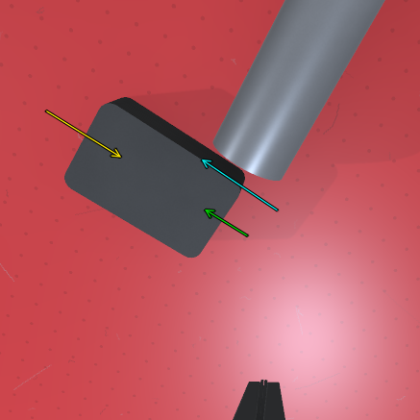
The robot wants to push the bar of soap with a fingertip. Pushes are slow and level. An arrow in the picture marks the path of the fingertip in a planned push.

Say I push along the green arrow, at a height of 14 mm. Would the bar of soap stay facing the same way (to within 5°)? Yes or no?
Yes

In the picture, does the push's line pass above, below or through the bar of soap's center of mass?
Through it

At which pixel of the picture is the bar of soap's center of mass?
(158, 178)

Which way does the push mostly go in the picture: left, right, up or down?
left
